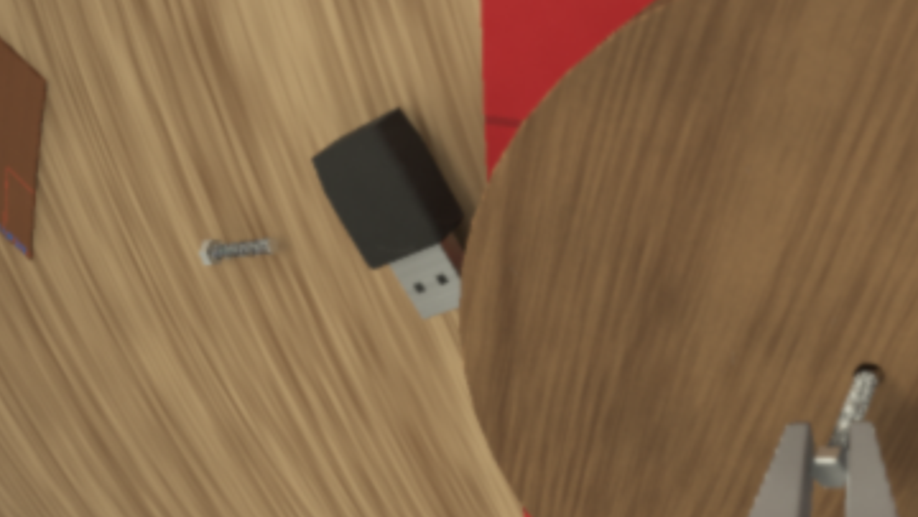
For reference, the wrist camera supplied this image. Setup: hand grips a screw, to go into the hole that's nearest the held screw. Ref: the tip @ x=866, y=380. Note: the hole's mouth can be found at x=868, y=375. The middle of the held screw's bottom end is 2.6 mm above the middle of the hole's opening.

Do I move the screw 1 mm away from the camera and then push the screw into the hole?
No. Swing the screw's tail end 9 deg right, pivoting on its tip. Then make that move, and slide it straight in.

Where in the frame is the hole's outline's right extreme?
x=884, y=377

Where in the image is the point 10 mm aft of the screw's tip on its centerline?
x=847, y=426

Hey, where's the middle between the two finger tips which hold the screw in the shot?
x=832, y=434

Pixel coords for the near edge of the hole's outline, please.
x=870, y=362

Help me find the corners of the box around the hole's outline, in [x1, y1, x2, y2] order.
[853, 362, 884, 387]

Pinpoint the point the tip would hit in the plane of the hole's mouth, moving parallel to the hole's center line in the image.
x=867, y=368
